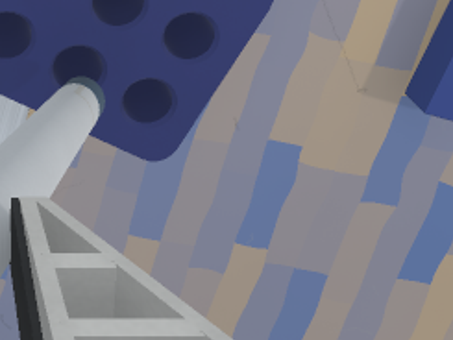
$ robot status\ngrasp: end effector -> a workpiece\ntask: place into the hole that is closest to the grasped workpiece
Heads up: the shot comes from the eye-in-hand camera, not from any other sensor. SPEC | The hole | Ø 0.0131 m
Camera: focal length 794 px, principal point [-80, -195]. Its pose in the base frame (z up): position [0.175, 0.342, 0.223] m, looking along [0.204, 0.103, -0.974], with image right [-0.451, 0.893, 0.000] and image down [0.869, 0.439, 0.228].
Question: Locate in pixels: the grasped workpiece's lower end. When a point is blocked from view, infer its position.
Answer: [83, 98]

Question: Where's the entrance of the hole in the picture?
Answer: [78, 70]

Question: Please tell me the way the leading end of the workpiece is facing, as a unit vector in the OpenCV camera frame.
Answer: [0.32, 0.19, 0.93]

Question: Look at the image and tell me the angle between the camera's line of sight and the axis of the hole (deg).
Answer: 33.2°

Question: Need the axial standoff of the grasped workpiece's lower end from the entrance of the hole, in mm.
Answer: 7.3 mm

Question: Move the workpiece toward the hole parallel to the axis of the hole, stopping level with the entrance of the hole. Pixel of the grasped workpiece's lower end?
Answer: [77, 82]

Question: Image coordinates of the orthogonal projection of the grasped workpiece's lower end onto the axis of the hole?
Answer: [84, 87]

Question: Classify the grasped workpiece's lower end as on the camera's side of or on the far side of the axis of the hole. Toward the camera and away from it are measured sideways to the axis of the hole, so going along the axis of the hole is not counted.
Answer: Far side

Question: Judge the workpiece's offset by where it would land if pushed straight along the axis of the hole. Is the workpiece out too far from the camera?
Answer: Yes

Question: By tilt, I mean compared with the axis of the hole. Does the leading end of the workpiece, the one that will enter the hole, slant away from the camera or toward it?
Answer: away

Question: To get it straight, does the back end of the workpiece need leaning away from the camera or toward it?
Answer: Away from the camera

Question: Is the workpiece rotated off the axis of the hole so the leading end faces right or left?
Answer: Right

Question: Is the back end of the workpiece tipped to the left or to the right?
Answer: left

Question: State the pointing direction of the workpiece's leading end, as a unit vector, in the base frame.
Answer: [0.21, 0.46, -0.86]

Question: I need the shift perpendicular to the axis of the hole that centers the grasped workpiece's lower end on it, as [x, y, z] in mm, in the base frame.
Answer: [-2.9, -1.5, 0.0]
